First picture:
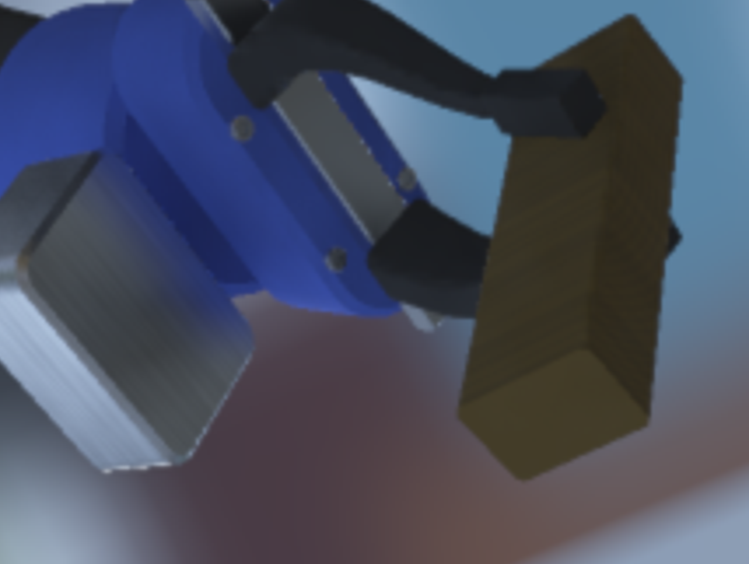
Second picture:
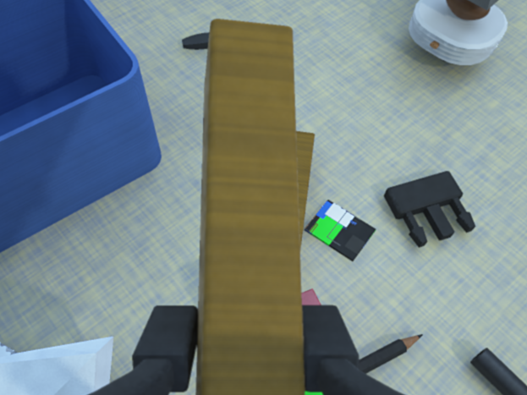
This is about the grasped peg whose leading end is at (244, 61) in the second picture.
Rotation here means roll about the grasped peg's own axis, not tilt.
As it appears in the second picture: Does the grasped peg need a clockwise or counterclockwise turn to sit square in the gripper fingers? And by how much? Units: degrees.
counterclockwise, 8°
